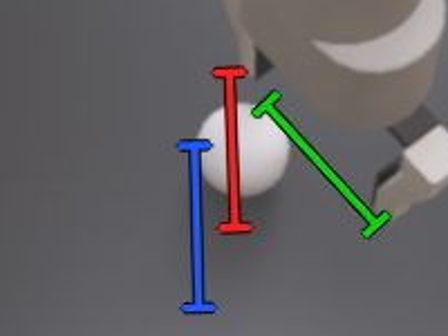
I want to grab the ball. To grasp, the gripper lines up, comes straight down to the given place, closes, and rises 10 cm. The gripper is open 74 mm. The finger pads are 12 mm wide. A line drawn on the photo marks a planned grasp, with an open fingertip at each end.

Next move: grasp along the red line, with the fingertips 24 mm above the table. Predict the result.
It's held firmly, and lifts cleanly.
